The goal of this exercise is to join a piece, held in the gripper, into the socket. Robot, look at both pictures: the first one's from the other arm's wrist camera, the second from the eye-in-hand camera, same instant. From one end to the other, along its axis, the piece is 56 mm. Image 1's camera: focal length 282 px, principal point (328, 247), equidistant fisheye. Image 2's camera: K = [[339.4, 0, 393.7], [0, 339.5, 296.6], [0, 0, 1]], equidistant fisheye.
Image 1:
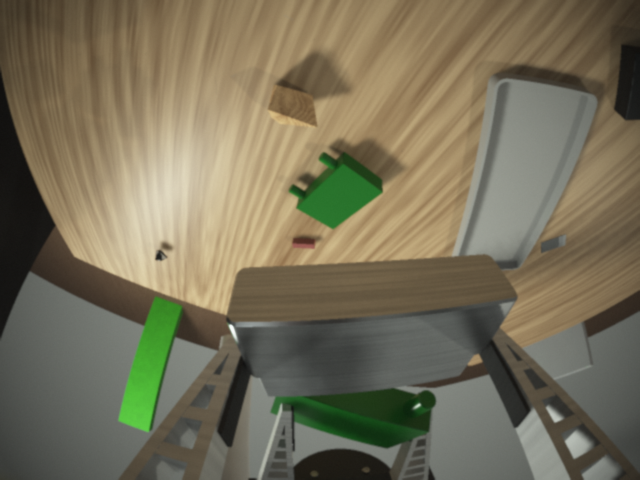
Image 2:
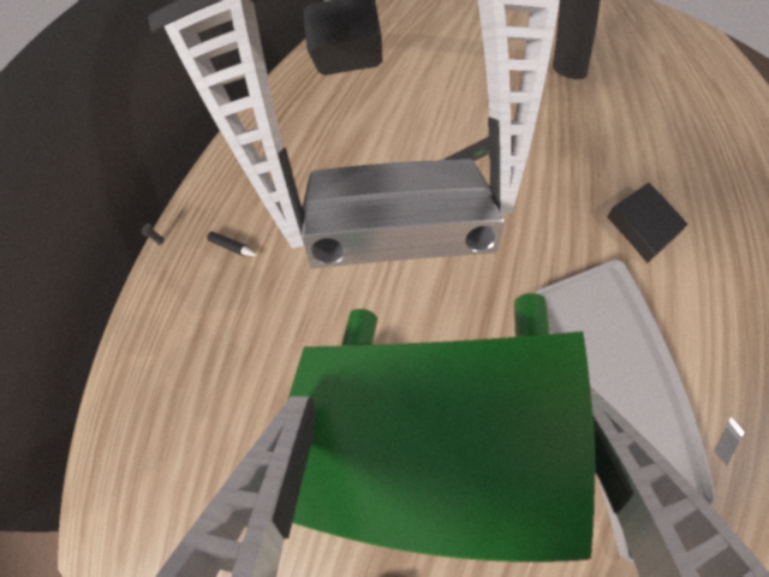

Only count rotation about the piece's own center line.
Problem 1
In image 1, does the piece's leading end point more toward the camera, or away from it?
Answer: Toward

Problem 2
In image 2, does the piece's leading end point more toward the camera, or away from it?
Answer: Away

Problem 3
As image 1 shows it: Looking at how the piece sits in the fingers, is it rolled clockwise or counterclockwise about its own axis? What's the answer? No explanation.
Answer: Clockwise

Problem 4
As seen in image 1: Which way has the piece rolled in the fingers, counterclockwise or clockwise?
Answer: Clockwise
